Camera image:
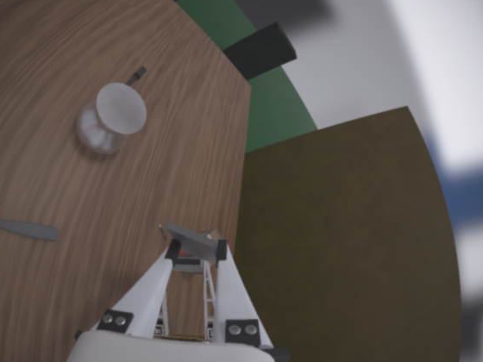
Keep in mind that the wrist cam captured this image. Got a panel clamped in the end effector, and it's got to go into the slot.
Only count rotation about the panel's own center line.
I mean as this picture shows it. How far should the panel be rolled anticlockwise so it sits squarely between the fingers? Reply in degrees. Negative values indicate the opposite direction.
22
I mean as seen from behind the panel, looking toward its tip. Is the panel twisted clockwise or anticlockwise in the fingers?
Clockwise
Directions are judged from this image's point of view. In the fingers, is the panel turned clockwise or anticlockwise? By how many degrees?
Clockwise, 22°
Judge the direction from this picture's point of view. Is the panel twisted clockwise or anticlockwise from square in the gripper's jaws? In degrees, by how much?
Clockwise, 22°
